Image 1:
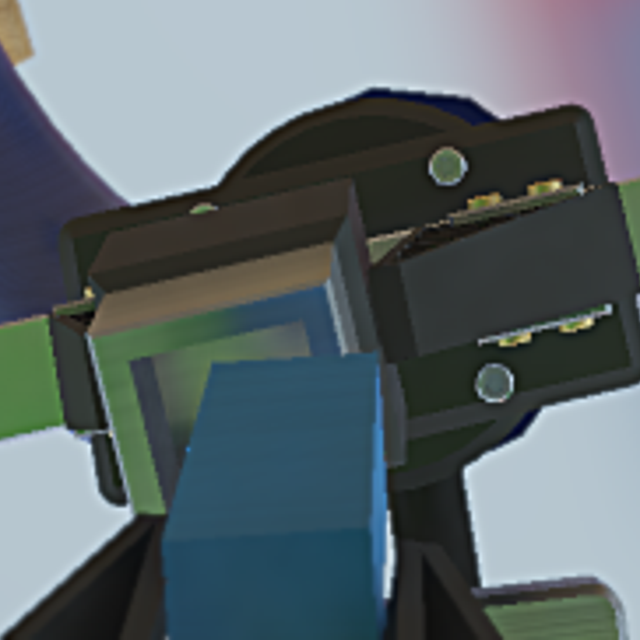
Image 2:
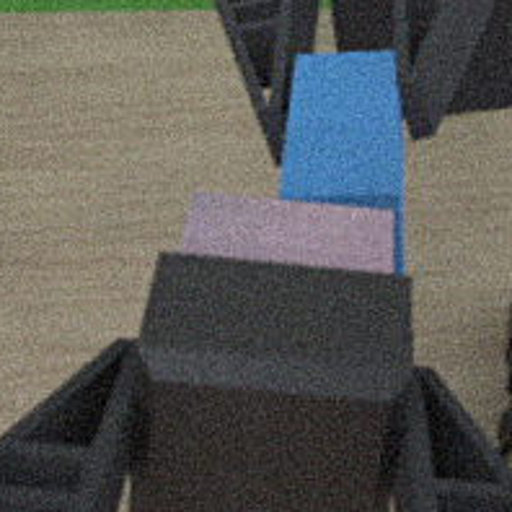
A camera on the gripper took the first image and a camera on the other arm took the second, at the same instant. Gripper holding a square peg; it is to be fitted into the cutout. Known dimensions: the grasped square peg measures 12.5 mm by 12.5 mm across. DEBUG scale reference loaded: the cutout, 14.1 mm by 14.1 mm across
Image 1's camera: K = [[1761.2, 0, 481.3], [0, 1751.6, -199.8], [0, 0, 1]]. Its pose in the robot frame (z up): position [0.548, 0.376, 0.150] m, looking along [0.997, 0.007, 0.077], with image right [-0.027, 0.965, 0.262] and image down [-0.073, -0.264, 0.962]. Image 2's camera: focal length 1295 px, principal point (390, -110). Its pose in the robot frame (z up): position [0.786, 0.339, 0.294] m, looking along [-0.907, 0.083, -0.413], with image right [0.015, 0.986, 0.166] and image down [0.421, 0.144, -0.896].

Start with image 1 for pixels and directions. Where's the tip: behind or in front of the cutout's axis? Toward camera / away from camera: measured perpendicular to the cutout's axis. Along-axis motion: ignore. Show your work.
Image 1: tip at (299, 437), cutout at (236, 424)
Image 2: tip at (342, 243), cutout at (284, 277)
Let g be the gap along the axis, d the offset away from image 1's camera, and s the offset to the right in image 1
s ≈ 5.0 mm
In image 1 it looks 0.0 mm out along the axis: 0.41 g + 0.91 d - 0.04 s = 0.0
In image 2 it looks 3.9 mm out along the axis: 0.66 g + 0.69 d + 0.29 s = 3.9
Solving: g = 6.6 mm, d = -2.7 mm
=> In front
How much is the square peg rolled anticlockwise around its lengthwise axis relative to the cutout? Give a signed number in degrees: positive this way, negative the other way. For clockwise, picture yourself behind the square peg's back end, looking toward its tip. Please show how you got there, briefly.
Across its tip, its midline runs from (216, 443) to (382, 431)
Matched to the cutout, that would run from (218, 456) to (380, 418)
So it's rolled about 10° clockwise
=> -10
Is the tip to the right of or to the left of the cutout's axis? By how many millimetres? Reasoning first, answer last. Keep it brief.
Tip at (299, 437), cutout at (236, 424)
Gap along the axis ≈ 6.3 mm
Pushed straight in, it lands at (304, 403)
Its miss has a component of 63.6 px to the right
Scale that way ≈ 12.66 px/mm
Offset = 63.6 / 12.66 = 5.0 mm
=> 5.0 mm right
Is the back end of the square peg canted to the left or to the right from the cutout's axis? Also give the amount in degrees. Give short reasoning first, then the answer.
Tip at (299, 437)
20 mm back along its center line: (281, 570)
If it were straight, that would be at (281, 570)
The difference has a component of 0.0 px to the right
At about 15.57 px/mm, that's 0.0 / 15.57 = 0.0 mm
Its back end leans asin(0.0 / 20) = 0° that way
=> 0 degrees
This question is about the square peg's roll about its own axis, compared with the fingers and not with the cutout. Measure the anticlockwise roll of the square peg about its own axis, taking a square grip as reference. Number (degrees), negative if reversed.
11
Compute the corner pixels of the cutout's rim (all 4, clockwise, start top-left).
(128, 360), (302, 319), (342, 487), (169, 528)
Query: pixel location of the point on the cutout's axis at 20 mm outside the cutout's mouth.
(208, 548)
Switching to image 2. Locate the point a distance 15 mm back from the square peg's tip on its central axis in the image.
(347, 156)
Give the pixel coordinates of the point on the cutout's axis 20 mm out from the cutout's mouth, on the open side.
(298, 156)
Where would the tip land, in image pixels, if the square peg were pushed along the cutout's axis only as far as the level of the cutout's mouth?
(340, 285)
